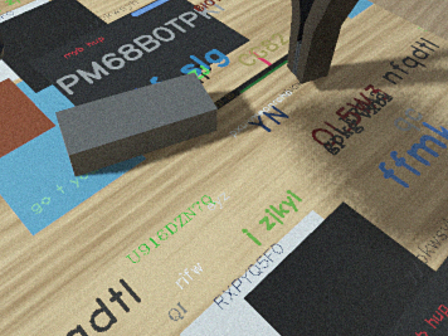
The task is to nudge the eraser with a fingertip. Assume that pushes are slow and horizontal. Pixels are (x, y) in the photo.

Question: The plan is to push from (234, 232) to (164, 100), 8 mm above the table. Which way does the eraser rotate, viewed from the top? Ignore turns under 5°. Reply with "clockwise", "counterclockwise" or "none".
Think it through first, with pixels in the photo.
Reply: In the photo, it goes mostly up.
The center of mass is at (138, 121).
The push's line passes right of the center of mass.
Pushing up, right of the center of mass, turns it counterclockwise.
Answer: counterclockwise
